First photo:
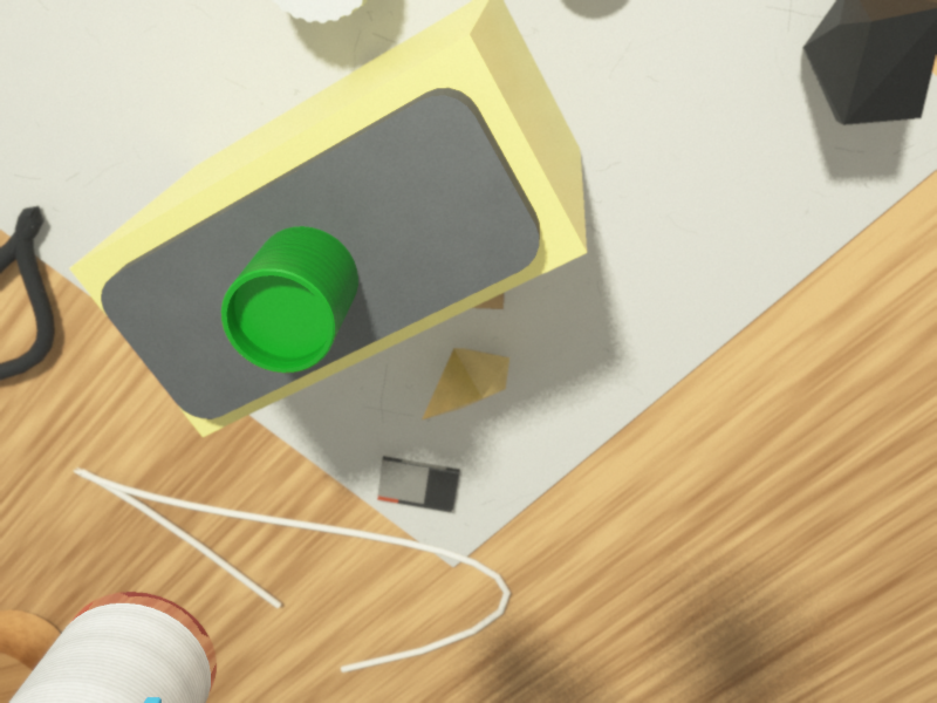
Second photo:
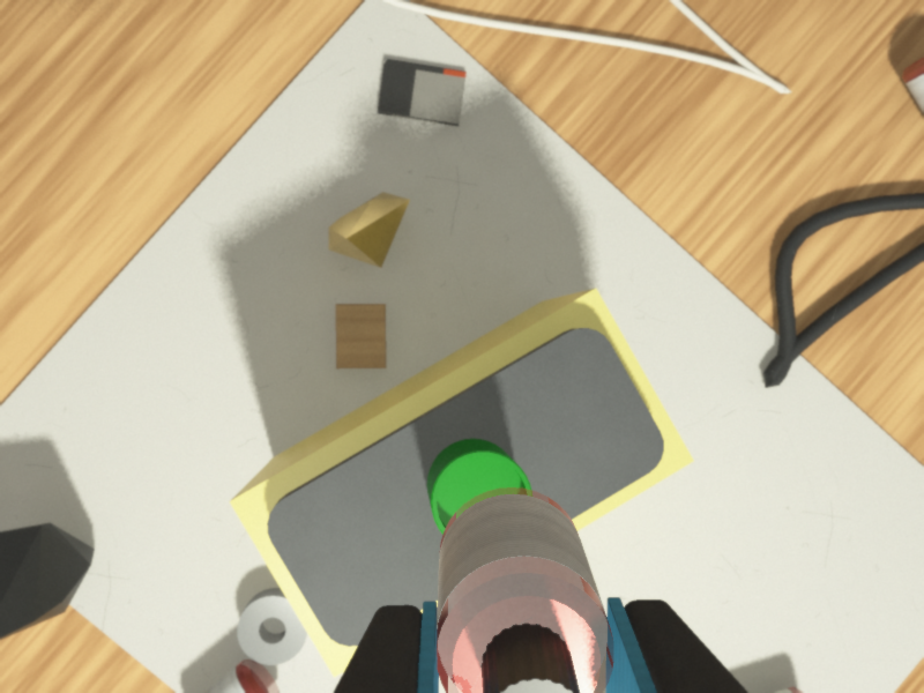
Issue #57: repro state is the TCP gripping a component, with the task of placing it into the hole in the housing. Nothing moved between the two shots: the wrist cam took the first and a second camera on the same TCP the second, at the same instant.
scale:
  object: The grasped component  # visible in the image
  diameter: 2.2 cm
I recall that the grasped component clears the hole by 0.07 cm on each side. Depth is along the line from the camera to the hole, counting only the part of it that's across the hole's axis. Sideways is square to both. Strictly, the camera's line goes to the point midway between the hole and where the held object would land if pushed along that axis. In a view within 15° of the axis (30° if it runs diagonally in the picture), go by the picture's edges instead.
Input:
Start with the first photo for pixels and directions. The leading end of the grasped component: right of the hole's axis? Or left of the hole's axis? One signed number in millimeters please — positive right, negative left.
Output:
+9
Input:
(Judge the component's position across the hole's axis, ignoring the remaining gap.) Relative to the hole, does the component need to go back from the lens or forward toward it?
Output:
Forward toward the lens, 5 mm.
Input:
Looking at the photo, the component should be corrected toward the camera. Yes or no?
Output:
Yes
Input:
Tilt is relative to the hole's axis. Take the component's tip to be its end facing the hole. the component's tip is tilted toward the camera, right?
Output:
no
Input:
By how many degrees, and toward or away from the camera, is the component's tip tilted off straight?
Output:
11 degrees, away from the camera.
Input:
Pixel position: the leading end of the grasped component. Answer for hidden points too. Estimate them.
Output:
[145, 650]
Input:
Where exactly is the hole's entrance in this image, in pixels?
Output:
[277, 323]
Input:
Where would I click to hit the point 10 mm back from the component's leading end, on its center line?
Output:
[118, 695]
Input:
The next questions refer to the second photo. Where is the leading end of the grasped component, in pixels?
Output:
[509, 549]
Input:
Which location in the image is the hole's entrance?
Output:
[482, 501]
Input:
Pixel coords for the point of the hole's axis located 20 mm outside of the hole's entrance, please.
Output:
[490, 517]
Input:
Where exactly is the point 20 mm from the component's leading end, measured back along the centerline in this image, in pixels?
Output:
[518, 611]
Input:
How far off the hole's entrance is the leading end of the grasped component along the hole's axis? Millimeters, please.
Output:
90 mm
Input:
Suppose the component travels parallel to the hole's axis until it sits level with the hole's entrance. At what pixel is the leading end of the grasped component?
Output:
[464, 467]
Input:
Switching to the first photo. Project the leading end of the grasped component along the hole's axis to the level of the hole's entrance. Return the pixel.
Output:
[300, 358]
